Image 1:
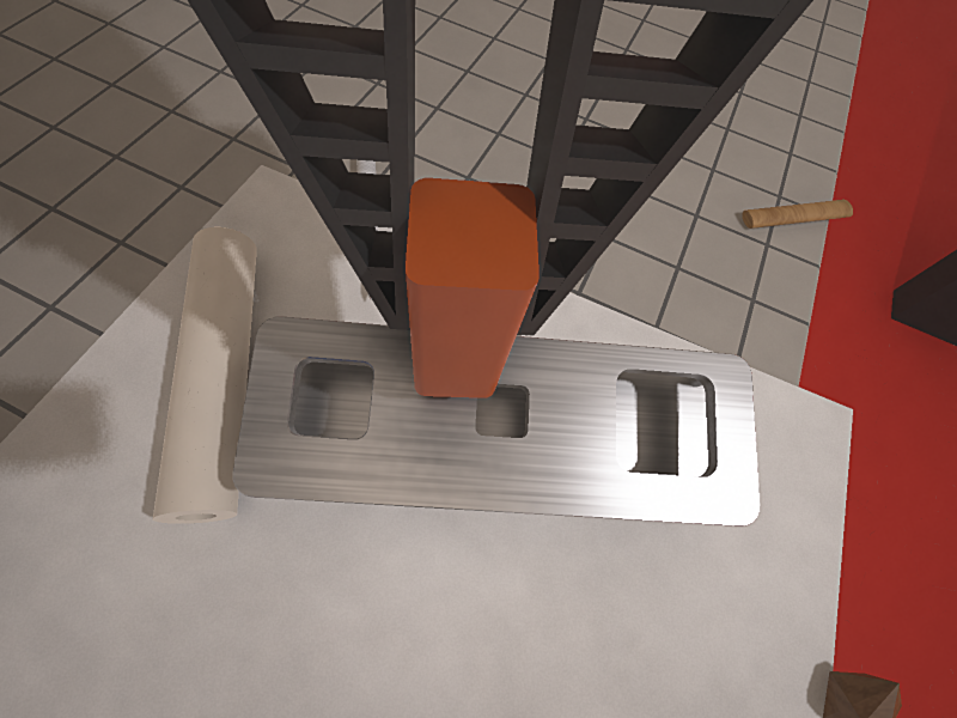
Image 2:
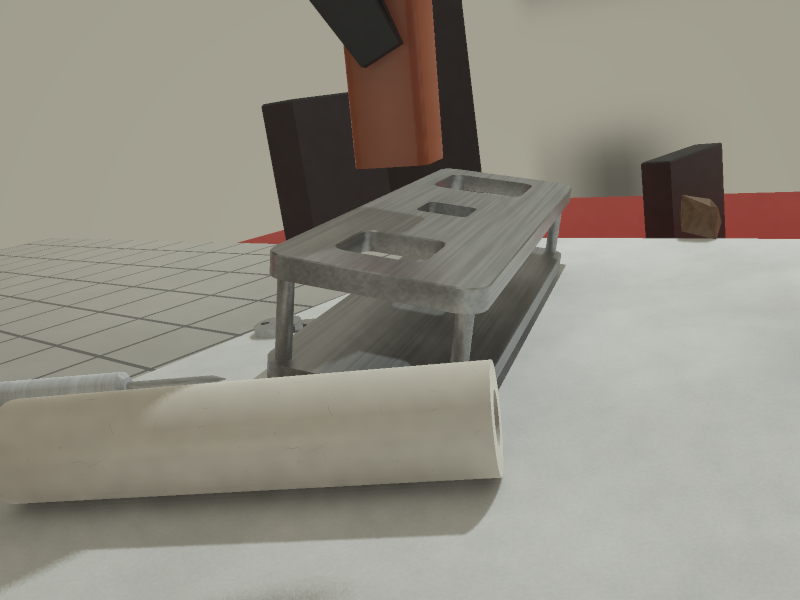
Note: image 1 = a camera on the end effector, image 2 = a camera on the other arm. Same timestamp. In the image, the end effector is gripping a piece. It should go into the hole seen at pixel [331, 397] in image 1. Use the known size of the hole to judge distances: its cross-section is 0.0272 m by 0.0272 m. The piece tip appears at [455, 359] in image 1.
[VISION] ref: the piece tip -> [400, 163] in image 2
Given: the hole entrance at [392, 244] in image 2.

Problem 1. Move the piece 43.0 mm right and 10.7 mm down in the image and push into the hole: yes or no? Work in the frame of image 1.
No. That move goes the wrong way. Tilt the piece's tail end 10° down in the image, pivoting on its tip. Turn it 3° clockwise, as seen from its tail end. Move the piece 43.0 mm left and 10.7 mm down in the image. Then guide it straight in.
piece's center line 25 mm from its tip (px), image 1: [460, 325]
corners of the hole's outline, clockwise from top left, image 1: [297, 357], [374, 363], [366, 439], [286, 434]
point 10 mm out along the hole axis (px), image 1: [324, 393]
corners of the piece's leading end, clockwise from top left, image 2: [352, 169], [376, 161], [445, 157], [427, 165]
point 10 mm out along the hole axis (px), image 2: [394, 212]
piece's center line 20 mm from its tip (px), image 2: [395, 103]
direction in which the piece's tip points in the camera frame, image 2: [0.09, 0.96, 0.26]
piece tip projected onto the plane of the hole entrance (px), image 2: [396, 212]
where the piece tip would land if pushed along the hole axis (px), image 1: [454, 369]

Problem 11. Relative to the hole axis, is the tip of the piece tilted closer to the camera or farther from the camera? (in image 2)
closer

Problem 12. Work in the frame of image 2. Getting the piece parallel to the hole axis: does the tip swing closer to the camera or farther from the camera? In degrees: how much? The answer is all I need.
4° farther
